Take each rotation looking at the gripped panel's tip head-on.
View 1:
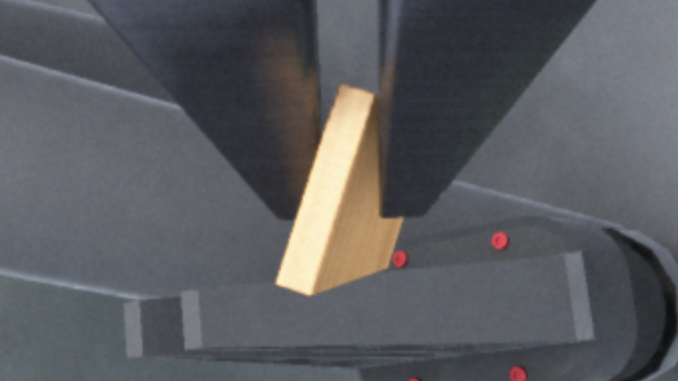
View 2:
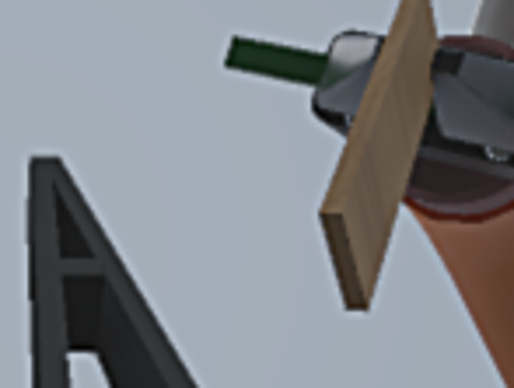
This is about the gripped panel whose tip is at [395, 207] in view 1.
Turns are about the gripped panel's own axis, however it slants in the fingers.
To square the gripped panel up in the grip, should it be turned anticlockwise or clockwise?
Clockwise
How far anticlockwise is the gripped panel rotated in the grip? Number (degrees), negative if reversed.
19
